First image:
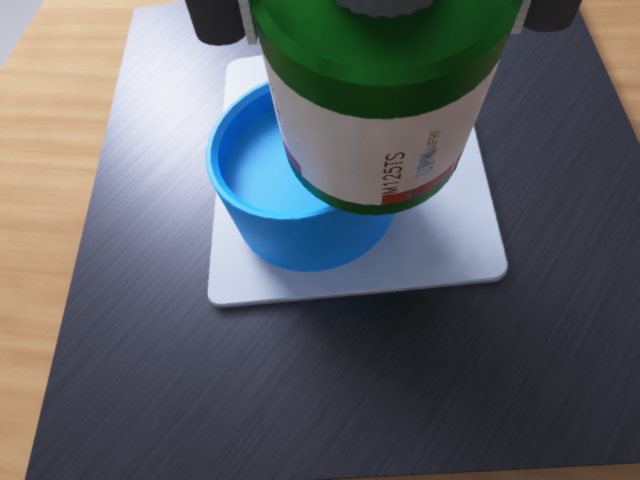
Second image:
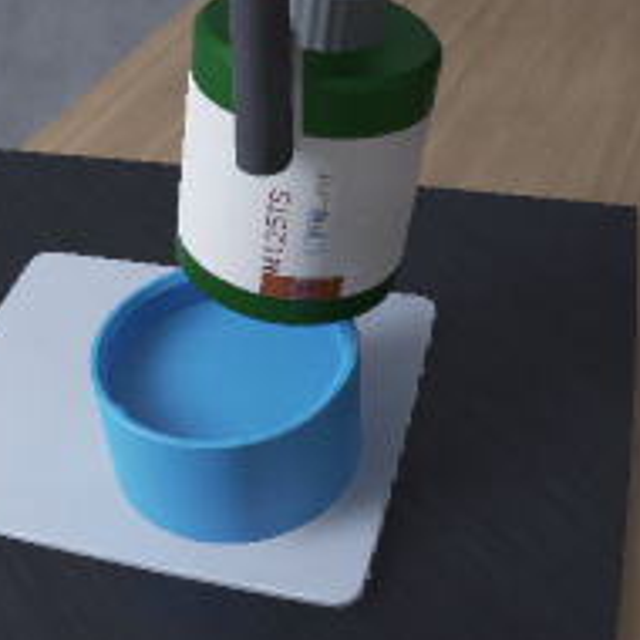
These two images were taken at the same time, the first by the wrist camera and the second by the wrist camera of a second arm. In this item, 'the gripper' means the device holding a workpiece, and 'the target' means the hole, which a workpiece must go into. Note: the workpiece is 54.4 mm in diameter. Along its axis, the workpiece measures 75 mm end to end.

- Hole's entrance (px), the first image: (297, 138)
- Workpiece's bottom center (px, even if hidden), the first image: (372, 136)
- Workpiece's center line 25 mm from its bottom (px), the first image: (376, 85)
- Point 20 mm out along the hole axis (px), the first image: (284, 94)
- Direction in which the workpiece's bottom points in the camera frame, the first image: [0.06, 0.35, 0.94]
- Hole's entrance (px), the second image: (222, 344)
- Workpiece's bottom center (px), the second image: (286, 260)
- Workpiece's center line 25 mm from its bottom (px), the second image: (299, 173)
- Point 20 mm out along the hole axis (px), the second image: (213, 279)
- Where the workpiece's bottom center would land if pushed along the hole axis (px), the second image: (288, 282)
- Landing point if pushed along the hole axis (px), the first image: (373, 151)
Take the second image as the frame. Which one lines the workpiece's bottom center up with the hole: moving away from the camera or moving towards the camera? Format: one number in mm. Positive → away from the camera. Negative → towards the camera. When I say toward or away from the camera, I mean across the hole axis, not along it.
-19.9
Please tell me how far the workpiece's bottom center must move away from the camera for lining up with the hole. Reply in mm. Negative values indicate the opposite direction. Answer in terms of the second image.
-19.9
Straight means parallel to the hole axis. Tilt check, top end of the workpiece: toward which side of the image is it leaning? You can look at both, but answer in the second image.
Right
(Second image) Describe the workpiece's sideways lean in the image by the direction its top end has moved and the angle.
Right, 11°
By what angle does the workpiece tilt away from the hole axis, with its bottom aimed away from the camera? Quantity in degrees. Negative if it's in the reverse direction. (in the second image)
-2
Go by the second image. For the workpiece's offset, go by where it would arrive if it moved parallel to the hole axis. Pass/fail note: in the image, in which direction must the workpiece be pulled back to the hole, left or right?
Left
